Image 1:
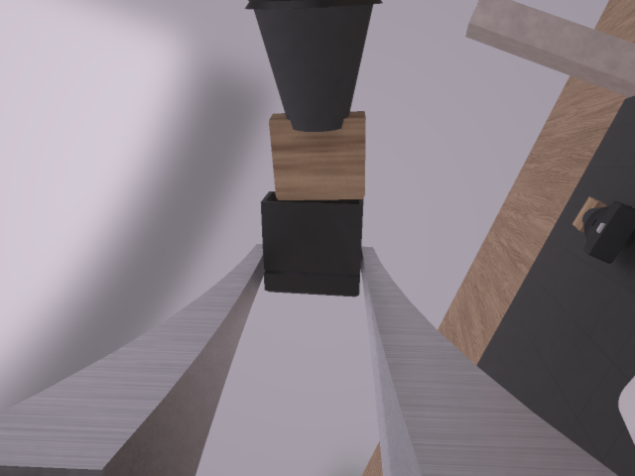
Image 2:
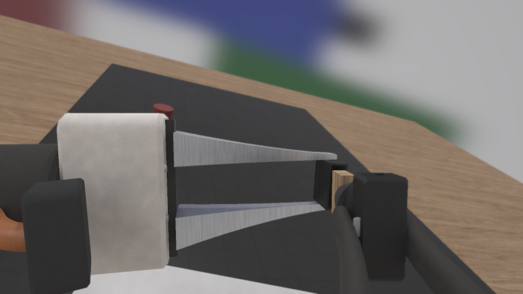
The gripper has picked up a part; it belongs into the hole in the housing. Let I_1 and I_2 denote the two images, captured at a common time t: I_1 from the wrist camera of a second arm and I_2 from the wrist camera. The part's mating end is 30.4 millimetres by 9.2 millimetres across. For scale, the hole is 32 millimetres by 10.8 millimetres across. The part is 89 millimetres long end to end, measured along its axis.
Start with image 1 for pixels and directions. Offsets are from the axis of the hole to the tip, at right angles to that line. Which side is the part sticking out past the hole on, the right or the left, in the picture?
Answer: right
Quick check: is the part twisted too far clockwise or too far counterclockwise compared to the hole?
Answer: counterclockwise
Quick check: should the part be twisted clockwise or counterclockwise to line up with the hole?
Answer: clockwise
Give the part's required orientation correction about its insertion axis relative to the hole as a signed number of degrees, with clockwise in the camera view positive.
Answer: 3°
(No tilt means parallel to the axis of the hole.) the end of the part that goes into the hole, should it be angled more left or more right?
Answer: left
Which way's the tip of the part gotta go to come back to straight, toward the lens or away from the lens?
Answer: Toward
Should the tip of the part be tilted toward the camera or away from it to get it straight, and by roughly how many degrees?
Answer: Toward the camera, 8°
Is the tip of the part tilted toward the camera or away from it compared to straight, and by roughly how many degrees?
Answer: Away from the camera, 8°
